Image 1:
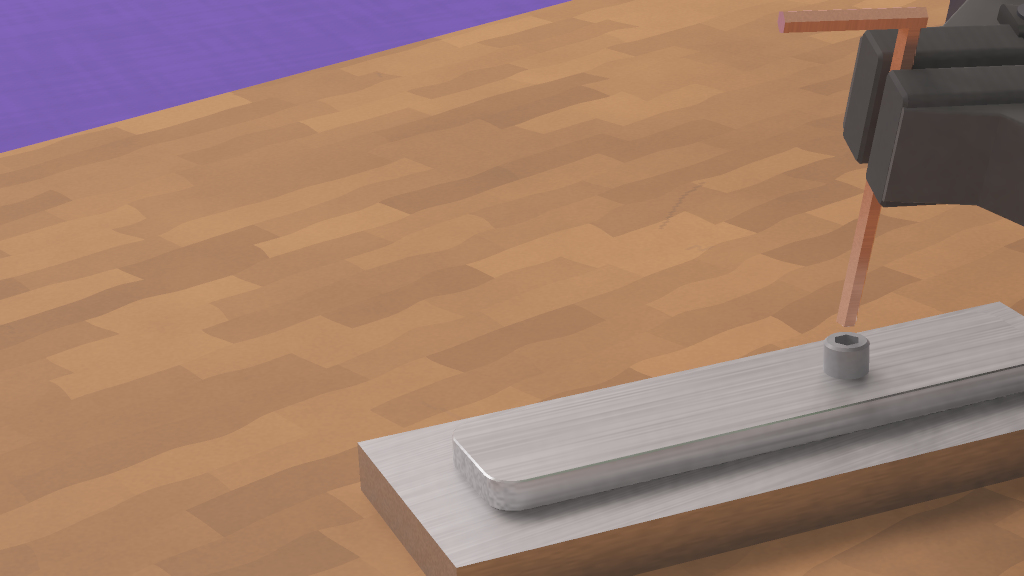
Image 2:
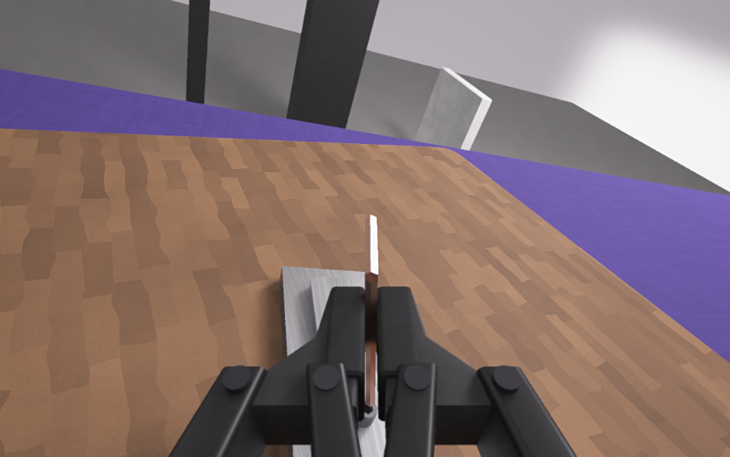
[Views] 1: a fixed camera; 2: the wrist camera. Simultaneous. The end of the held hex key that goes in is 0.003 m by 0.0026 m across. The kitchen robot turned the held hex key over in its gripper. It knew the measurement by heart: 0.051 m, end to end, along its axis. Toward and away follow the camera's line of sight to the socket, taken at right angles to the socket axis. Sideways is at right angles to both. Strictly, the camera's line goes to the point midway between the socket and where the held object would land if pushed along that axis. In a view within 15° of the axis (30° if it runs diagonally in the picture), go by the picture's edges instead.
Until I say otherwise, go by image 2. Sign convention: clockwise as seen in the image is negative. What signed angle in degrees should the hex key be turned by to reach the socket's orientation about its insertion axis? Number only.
12
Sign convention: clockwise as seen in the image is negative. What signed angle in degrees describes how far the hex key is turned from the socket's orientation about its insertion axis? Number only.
-12
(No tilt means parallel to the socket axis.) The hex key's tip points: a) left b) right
b
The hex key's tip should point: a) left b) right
a
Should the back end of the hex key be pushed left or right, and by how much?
Right, 13°
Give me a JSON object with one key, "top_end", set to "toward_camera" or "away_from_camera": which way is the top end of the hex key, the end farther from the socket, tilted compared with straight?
{"top_end": "toward_camera"}
